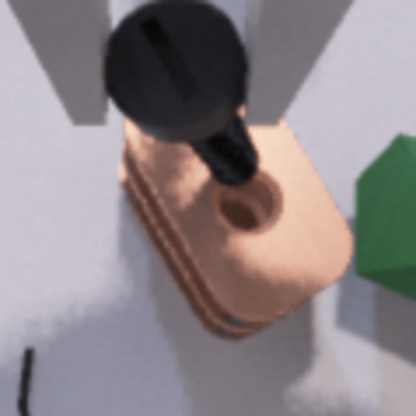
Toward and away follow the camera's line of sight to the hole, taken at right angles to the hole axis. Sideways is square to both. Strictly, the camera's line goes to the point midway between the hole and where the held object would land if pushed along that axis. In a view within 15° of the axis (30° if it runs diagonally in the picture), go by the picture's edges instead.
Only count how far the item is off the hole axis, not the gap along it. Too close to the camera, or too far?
Too far.
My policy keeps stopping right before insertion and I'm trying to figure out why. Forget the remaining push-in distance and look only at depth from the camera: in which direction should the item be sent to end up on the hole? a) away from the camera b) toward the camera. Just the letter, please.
b
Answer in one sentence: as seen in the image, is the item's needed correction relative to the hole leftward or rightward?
Its needed correction is rightward.
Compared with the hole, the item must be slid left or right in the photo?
Right
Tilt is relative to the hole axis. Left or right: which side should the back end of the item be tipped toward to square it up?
Right
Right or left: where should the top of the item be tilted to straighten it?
right
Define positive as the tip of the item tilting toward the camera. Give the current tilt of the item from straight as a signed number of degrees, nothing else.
-10
